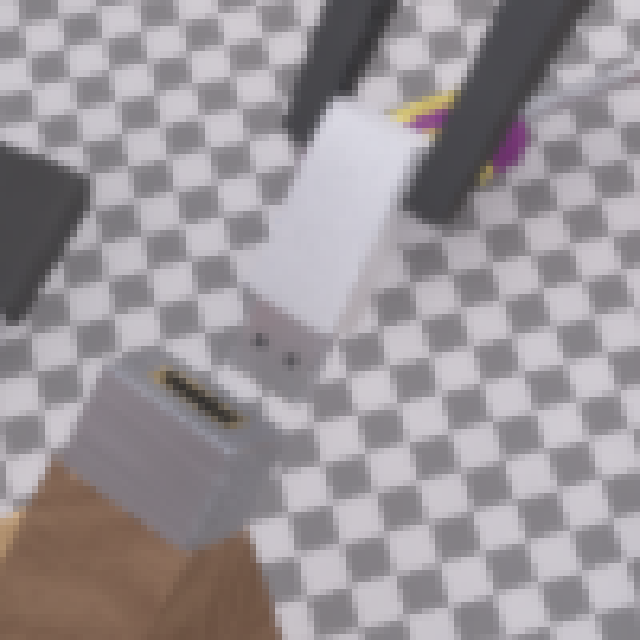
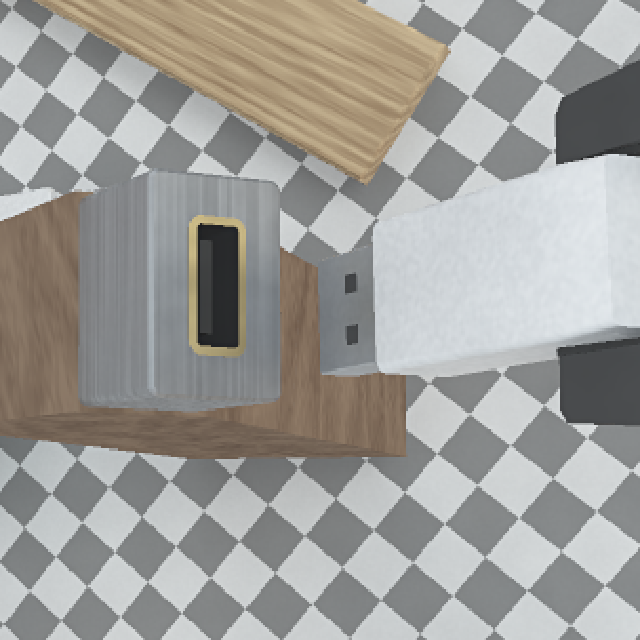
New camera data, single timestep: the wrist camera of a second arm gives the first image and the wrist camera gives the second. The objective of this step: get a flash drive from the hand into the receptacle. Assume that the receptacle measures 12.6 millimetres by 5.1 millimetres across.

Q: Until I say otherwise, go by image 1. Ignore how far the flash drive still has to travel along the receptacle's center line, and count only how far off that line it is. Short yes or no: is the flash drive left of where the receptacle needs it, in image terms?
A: No
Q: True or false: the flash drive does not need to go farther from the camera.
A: True
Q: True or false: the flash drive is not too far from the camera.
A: False
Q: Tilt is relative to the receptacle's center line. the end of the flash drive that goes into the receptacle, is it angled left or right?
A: right
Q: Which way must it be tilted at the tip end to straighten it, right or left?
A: left
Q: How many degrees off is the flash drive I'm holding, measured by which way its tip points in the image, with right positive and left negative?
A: 1.7°
